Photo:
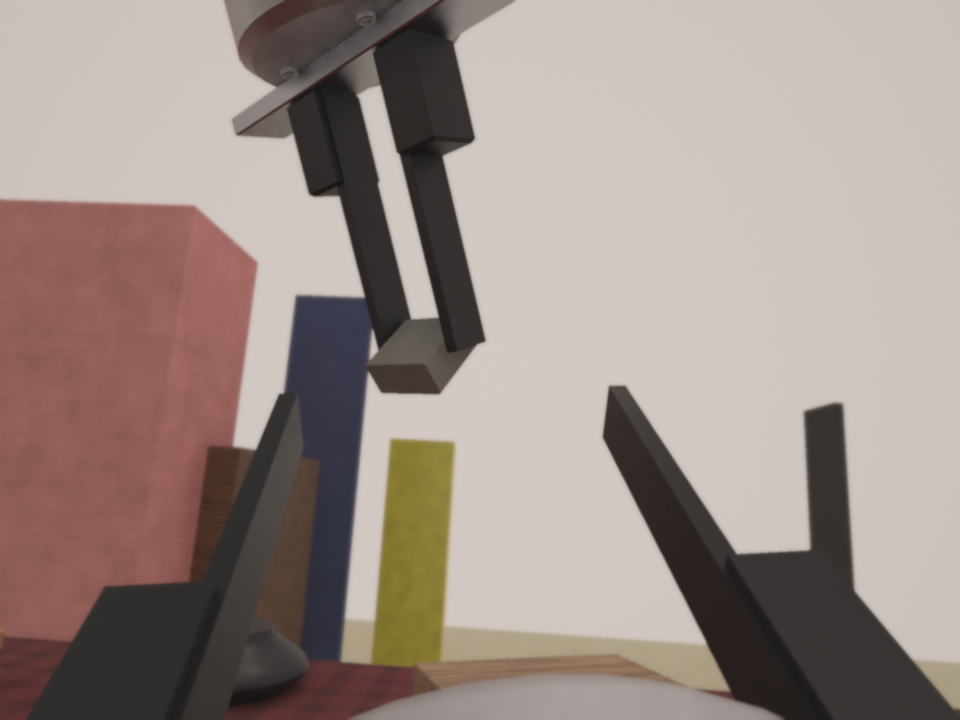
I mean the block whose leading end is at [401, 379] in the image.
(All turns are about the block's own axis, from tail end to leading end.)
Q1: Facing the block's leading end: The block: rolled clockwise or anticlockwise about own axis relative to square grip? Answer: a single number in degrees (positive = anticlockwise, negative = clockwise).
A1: -7
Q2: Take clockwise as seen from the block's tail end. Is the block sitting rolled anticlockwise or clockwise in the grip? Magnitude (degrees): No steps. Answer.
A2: 7° anticlockwise
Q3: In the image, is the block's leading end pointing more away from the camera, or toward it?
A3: toward
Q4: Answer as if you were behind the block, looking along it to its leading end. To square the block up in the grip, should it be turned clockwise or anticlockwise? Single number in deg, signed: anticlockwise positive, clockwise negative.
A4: -7
